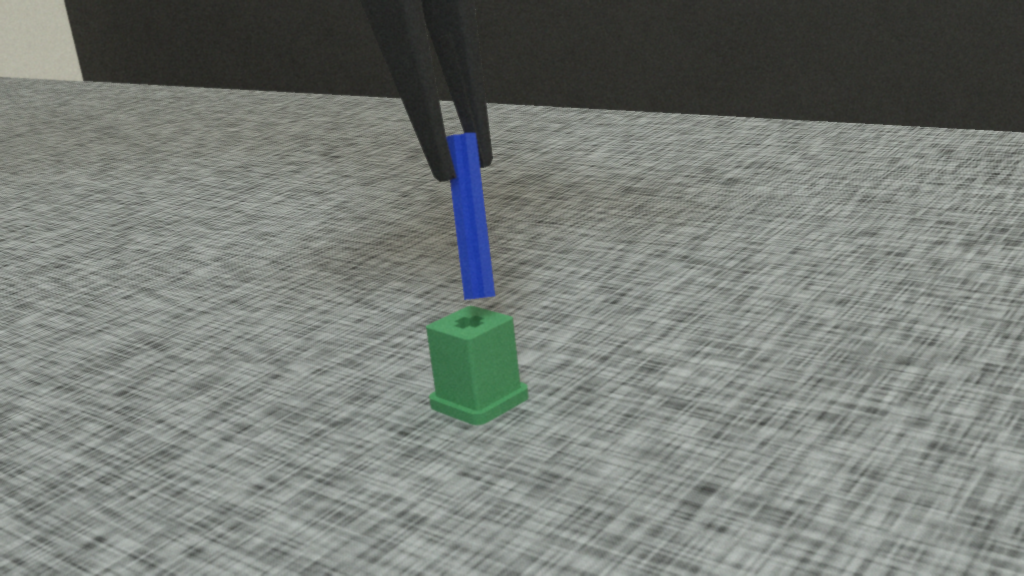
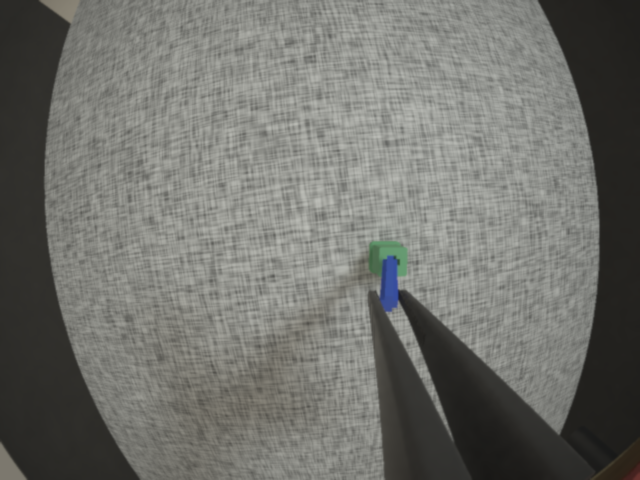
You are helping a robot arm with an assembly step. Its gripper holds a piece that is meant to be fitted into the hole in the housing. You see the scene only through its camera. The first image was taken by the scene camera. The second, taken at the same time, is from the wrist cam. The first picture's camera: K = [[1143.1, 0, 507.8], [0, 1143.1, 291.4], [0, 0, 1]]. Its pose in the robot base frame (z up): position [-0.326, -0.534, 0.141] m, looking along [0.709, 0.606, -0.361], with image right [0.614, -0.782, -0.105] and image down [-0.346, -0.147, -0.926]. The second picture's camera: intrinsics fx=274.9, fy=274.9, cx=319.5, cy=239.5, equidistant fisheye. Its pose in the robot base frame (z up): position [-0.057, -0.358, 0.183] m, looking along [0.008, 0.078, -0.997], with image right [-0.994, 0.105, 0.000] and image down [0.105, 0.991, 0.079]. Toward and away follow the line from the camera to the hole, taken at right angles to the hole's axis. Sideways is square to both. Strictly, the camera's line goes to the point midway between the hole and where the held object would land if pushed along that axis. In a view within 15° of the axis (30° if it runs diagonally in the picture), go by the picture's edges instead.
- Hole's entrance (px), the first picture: x=469, y=322
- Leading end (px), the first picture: x=479, y=298
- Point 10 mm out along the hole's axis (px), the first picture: x=465, y=290
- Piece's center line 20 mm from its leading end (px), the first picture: x=471, y=229
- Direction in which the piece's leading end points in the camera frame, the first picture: [0.12, 0.99, 0.01]
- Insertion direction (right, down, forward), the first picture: [0.11, 0.93, 0.36]
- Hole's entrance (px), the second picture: x=393, y=262
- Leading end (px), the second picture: x=389, y=262
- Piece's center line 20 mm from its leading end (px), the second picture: x=389, y=277
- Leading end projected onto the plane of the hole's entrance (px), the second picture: x=387, y=260
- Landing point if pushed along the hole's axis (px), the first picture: x=482, y=318
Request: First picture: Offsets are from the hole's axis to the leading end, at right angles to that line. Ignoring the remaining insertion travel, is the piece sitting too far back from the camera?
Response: Yes.
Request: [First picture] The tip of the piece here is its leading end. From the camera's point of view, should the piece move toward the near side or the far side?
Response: Toward the near side.
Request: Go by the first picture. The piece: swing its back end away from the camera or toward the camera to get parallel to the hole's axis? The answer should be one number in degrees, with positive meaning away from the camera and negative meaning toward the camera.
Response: -21
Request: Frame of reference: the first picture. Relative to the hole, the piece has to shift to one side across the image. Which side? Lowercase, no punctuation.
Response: left
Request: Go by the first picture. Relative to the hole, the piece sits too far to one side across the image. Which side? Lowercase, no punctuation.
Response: right
